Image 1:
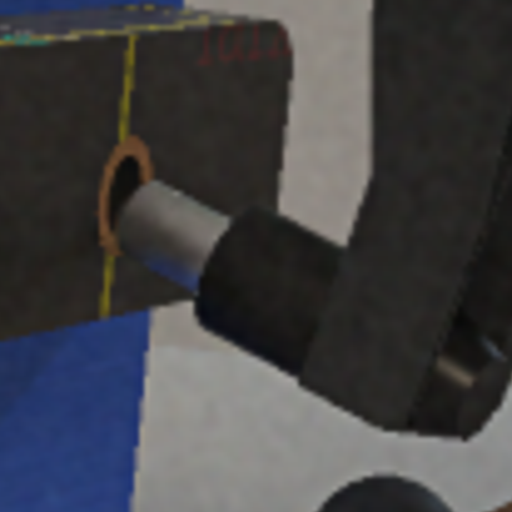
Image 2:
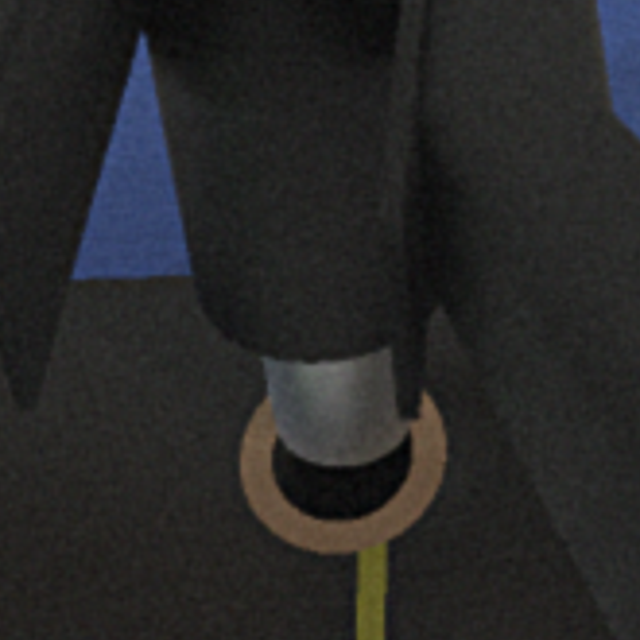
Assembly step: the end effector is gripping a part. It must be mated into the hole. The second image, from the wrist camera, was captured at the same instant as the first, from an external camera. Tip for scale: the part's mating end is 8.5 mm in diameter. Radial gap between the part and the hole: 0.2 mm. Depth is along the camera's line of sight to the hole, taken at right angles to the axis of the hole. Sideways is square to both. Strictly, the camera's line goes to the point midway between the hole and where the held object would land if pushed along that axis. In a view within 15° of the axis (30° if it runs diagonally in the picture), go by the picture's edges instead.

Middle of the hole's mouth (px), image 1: [124, 196]
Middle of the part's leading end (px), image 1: [131, 212]
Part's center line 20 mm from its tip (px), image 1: [281, 292]
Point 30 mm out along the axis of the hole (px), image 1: [382, 237]
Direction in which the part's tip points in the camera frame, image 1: [-0.77, -0.47, 0.44]
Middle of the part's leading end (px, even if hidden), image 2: [345, 424]
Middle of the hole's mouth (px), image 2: [342, 454]
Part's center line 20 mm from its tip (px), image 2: [312, 187]
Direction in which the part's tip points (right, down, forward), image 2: [0.00, 0.80, 0.60]
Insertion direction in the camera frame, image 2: [0.10, 0.61, 0.79]
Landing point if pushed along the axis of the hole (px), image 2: [349, 431]
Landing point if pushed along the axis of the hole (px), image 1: [121, 211]
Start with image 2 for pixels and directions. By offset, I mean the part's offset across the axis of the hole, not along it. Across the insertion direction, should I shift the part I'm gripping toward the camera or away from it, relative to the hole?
I should shift it toward the camera.
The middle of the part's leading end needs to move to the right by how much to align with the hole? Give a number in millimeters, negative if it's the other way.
-1.1
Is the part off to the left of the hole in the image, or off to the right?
It's off to the right.
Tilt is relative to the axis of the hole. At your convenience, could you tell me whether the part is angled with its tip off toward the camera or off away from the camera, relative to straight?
Toward
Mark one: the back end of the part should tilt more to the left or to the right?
left
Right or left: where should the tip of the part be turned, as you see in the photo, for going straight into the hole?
right
